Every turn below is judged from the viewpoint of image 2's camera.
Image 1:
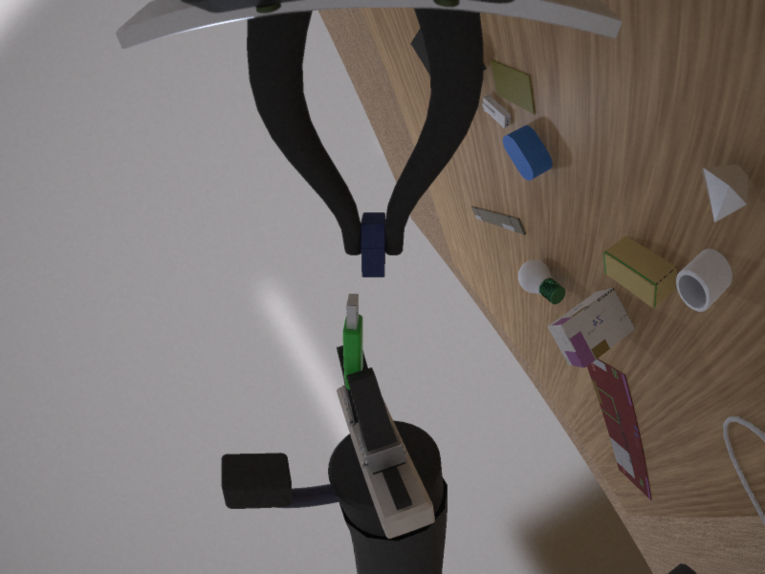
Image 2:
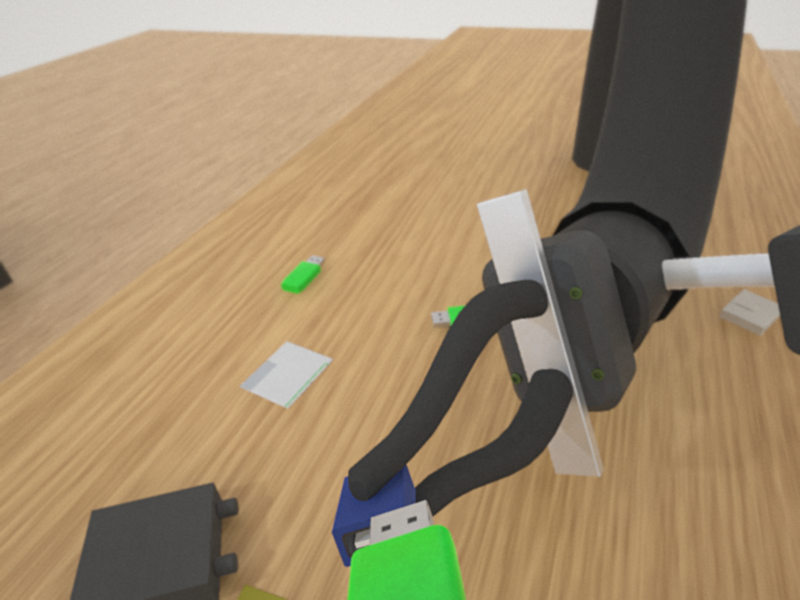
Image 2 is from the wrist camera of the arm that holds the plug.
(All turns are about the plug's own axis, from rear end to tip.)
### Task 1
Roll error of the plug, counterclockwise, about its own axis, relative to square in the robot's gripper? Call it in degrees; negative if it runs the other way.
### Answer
18
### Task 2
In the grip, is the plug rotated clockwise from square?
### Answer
no
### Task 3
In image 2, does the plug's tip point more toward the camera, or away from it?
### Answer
away
